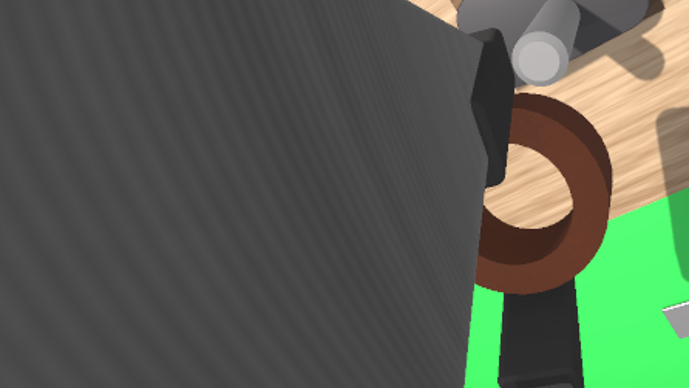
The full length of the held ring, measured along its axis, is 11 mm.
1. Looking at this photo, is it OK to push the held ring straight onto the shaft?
No. Tilt the held ring's back end 6° right and 9° to the far side, pivoting on its leading end. Shift the held ring 5.2 mm left and 3.5 mm to the far side. Then guide it straight on.

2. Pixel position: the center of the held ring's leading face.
(526, 177)

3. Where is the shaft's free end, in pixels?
(538, 61)

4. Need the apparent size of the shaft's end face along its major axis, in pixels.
41 px

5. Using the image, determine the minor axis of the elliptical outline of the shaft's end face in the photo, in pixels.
39 px

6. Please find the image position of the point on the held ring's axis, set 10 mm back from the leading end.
(509, 204)

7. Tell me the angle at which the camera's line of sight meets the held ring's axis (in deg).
21°

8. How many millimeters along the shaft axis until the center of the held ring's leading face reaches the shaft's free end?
61.1 mm

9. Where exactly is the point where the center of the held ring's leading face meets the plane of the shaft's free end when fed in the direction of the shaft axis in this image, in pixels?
(563, 56)

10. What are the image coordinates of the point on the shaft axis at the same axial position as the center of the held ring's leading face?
(482, 184)

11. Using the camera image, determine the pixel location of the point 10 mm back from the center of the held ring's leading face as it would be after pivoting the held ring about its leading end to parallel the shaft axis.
(513, 218)
